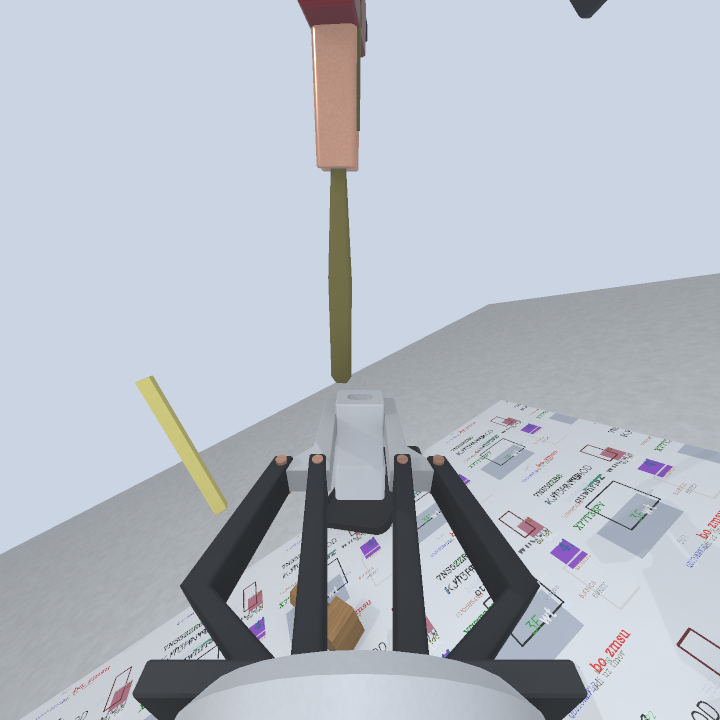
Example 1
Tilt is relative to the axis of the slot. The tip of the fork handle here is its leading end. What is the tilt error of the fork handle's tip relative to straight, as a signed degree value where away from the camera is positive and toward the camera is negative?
+7°
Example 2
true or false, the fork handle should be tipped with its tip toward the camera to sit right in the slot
true
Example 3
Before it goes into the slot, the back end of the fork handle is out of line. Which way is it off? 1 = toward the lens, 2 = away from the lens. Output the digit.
1
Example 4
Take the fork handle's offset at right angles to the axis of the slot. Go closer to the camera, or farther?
Closer.
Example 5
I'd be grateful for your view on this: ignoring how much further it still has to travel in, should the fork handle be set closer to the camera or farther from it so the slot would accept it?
closer
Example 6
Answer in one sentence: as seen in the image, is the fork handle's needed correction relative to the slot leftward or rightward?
Its needed correction is rightward.
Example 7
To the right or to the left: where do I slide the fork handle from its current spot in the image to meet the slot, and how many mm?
To the right, 10.3 mm
